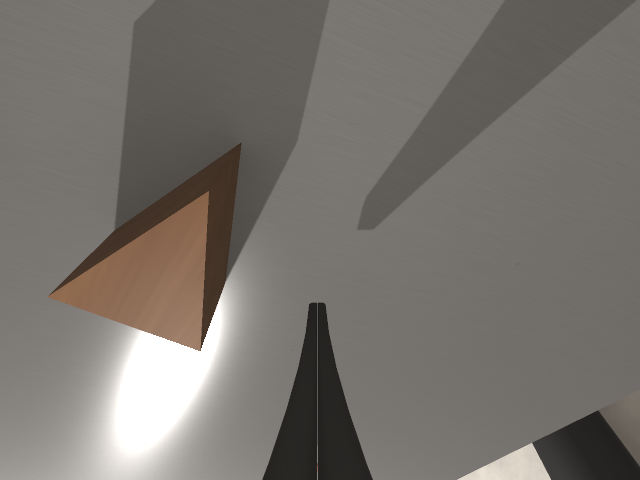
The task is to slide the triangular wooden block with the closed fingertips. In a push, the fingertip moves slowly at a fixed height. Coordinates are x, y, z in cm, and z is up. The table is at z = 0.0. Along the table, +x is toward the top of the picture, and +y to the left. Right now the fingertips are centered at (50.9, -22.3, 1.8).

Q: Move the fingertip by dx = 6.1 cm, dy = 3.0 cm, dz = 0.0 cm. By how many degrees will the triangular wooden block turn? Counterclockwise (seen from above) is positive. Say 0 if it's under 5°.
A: 12

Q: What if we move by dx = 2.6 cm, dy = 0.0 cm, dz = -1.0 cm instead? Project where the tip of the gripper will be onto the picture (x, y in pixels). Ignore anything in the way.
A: (316, 242)

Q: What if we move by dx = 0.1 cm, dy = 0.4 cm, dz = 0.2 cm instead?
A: (307, 311)
